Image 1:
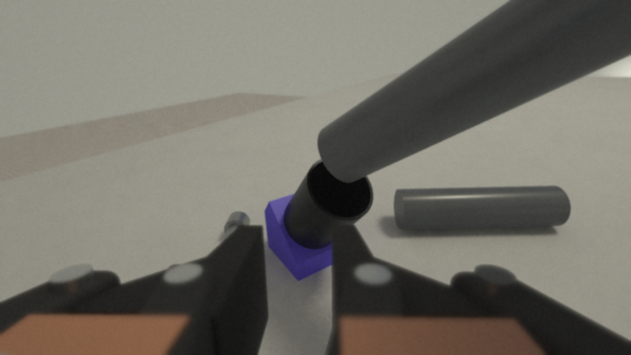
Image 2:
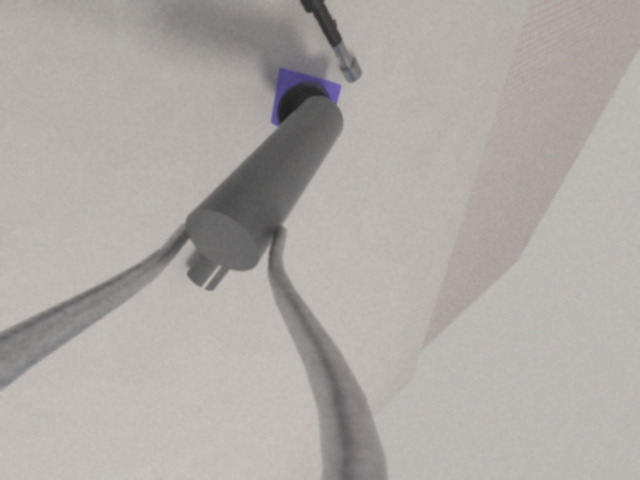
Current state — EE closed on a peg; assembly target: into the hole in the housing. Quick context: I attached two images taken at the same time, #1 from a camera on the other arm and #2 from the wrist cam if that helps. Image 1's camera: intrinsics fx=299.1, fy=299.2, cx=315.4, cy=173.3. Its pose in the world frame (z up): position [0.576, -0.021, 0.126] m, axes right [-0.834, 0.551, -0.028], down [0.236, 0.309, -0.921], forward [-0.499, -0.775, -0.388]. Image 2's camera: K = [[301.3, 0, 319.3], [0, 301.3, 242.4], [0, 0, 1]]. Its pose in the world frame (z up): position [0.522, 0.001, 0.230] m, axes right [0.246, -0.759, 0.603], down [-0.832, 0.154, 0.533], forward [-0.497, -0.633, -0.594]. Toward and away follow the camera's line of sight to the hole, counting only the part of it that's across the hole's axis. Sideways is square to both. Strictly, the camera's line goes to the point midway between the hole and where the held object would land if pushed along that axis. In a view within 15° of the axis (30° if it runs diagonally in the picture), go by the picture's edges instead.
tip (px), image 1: (340, 153)
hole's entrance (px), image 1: (341, 186)
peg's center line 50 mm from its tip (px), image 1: (436, 99)
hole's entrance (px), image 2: (304, 115)
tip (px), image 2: (320, 121)
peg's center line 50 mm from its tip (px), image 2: (289, 159)
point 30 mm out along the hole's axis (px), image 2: (300, 122)
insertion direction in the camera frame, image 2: [0.03, -0.51, 0.86]
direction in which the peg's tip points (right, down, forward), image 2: [0.31, -0.66, 0.68]
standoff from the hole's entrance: 14.9 mm
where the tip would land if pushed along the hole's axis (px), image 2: (321, 117)
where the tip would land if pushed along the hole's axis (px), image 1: (329, 169)
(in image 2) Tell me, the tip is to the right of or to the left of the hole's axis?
right
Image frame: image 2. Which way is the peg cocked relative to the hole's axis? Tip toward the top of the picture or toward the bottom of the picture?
up
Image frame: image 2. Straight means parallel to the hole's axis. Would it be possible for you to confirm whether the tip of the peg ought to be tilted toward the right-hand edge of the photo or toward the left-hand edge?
It ought to be tilted toward the left-hand edge.
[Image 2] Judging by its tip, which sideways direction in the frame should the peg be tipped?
Left
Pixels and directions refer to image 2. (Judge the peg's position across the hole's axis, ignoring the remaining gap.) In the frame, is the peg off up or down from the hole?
down
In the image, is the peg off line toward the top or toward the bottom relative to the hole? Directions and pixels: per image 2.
Toward the bottom
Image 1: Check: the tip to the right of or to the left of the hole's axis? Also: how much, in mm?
left, 10.3 mm
